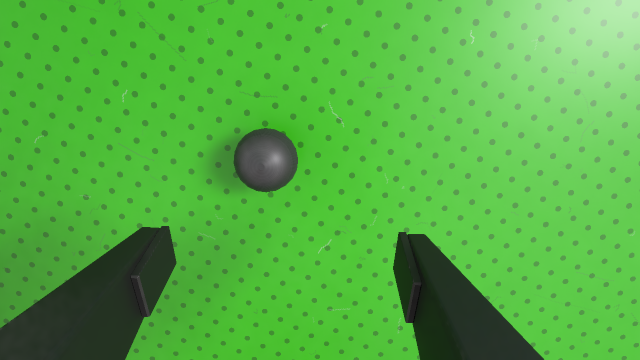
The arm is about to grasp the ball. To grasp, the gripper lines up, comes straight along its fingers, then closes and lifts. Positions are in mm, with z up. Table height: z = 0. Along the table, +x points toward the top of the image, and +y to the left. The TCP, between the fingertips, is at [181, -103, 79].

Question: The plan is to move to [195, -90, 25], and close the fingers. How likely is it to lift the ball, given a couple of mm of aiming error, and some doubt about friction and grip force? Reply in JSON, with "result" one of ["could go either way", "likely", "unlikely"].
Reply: {"result": "unlikely"}

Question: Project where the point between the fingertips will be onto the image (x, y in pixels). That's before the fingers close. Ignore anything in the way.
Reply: [265, 168]

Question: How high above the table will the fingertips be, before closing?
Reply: 25 mm

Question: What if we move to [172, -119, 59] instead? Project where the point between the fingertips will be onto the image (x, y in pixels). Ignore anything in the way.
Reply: [331, 248]

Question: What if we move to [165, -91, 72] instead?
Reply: [252, 282]
